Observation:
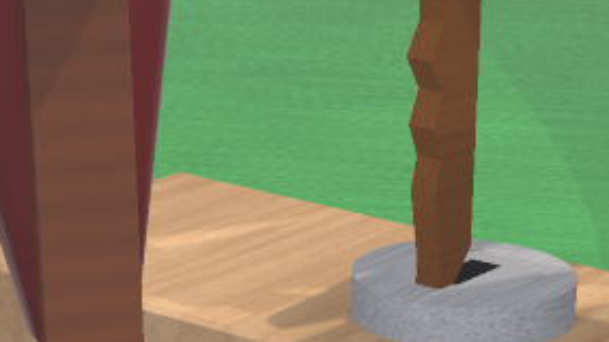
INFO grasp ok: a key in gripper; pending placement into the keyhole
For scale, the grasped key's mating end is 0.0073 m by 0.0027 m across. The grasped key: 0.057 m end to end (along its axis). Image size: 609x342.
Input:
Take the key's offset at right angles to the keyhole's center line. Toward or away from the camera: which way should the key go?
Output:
Away from the camera
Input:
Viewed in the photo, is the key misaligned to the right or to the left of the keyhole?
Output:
Left
